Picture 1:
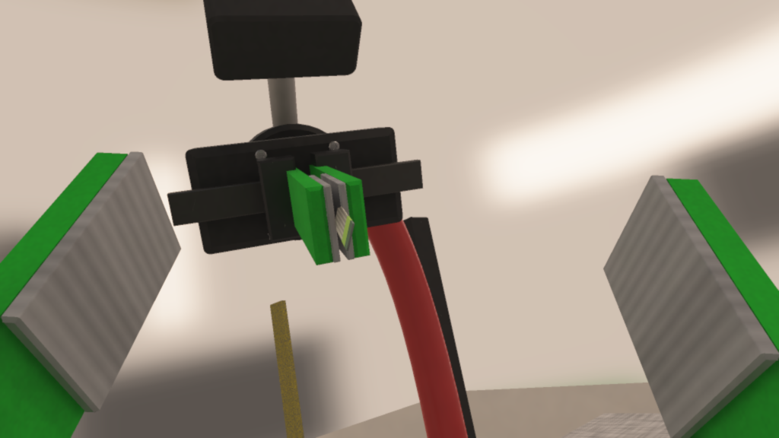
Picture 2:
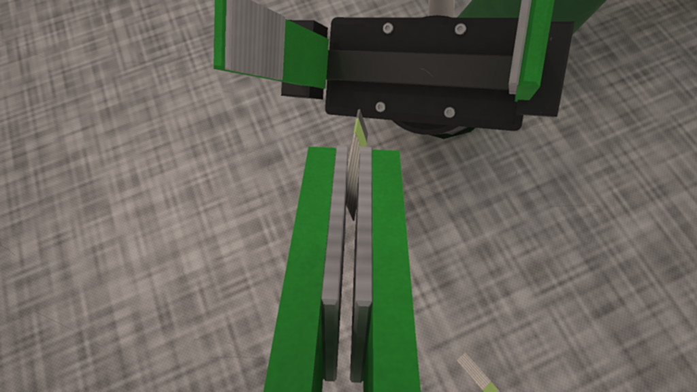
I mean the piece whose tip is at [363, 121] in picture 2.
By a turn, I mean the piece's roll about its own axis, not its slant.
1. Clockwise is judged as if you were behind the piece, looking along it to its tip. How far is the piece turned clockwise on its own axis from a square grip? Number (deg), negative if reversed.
-19

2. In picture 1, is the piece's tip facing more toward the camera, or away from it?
Toward

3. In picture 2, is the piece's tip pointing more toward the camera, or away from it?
Away
